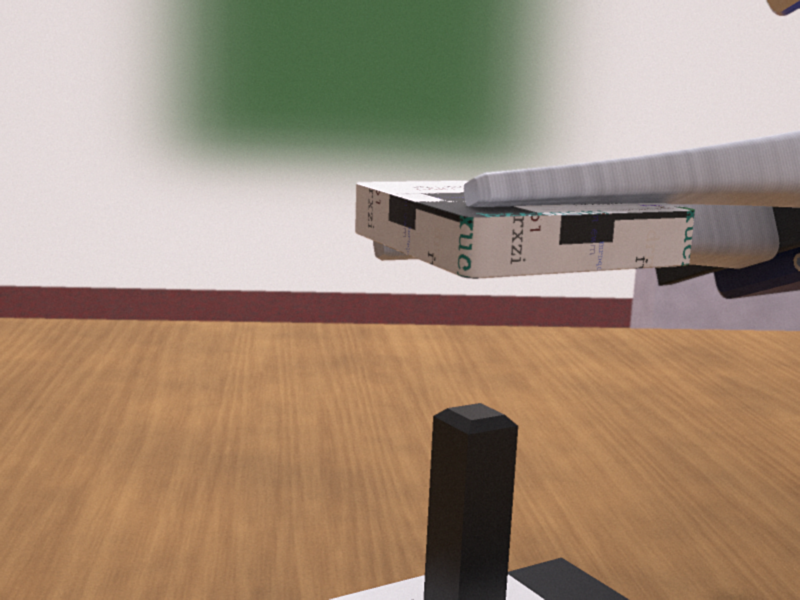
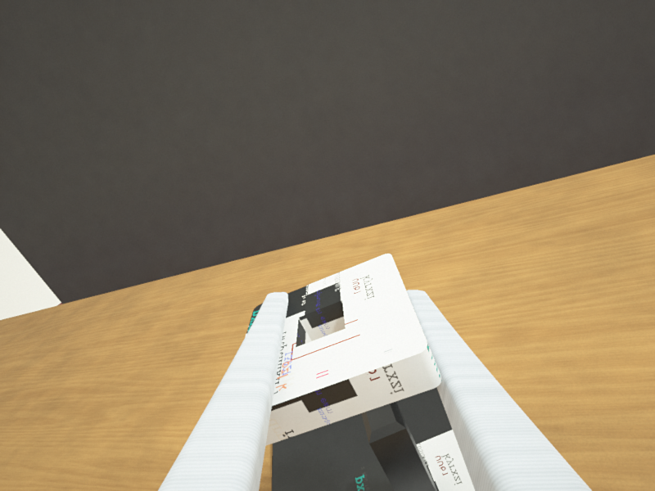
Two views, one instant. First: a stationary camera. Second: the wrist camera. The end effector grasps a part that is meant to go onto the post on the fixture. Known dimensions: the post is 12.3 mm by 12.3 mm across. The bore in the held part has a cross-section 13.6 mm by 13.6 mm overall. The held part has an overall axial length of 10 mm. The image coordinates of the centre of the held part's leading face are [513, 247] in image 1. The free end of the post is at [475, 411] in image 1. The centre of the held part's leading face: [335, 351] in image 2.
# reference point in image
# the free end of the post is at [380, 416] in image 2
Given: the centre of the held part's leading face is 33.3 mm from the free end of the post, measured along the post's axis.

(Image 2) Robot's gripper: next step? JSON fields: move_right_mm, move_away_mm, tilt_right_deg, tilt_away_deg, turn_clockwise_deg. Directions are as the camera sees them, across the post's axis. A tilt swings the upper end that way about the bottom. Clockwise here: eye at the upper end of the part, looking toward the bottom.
{"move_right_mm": 3.2, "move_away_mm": 4.3, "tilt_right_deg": 1, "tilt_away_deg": -1, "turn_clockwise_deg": -6}

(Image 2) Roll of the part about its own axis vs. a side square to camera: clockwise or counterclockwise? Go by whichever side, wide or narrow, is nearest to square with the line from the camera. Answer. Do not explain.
clockwise

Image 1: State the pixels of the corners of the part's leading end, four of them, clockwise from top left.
[351, 232], [547, 224], [694, 265], [466, 279]

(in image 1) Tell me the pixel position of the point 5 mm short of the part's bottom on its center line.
[515, 222]

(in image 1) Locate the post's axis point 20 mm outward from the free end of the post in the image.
[482, 314]

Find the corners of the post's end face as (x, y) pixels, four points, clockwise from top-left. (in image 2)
[365, 411], [389, 401], [396, 421], [371, 431]

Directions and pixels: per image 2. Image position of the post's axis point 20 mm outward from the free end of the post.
[358, 370]

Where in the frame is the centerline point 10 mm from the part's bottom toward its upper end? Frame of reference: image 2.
[320, 323]

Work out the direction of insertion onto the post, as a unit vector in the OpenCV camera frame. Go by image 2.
[0.39, 0.84, 0.38]

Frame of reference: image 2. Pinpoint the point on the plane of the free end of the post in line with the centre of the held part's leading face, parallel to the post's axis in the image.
[376, 431]

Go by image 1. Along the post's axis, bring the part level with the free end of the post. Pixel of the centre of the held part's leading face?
[502, 411]
